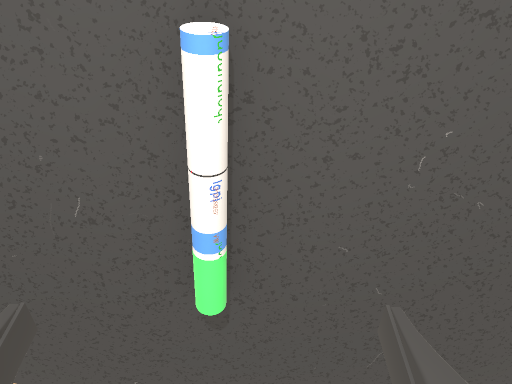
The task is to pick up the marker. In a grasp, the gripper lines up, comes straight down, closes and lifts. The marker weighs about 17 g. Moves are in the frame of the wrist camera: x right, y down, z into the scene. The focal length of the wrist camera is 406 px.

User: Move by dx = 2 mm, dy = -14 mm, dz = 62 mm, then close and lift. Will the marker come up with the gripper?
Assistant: No
